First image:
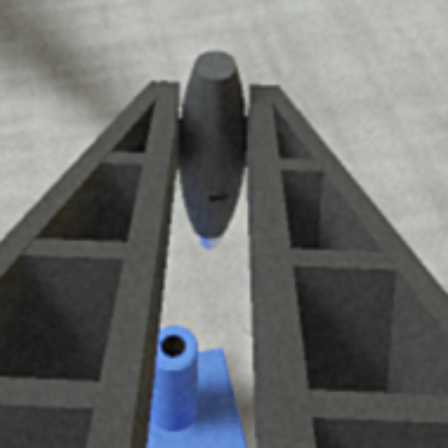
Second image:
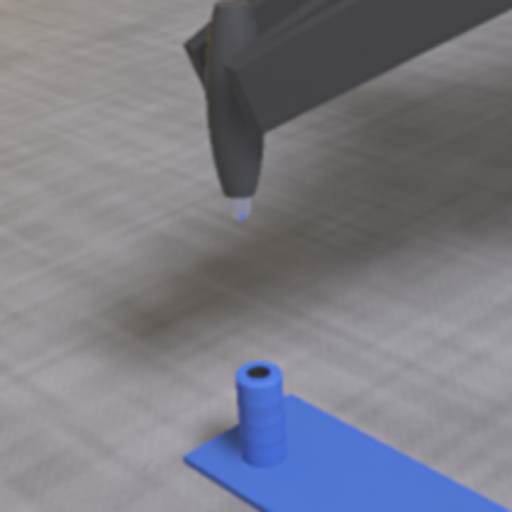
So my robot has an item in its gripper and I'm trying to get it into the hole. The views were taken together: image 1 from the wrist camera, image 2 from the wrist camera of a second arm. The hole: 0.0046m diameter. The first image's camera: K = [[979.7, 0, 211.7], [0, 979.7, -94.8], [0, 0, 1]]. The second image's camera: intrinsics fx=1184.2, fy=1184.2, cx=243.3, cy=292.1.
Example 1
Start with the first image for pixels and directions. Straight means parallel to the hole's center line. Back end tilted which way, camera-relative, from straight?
Toward the camera.
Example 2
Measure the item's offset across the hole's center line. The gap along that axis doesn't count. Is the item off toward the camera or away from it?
toward
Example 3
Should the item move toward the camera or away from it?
away
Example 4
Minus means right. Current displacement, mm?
-5.9 mm
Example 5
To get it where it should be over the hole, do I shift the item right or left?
left
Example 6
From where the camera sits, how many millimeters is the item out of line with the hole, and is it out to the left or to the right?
5.9 mm, to the right
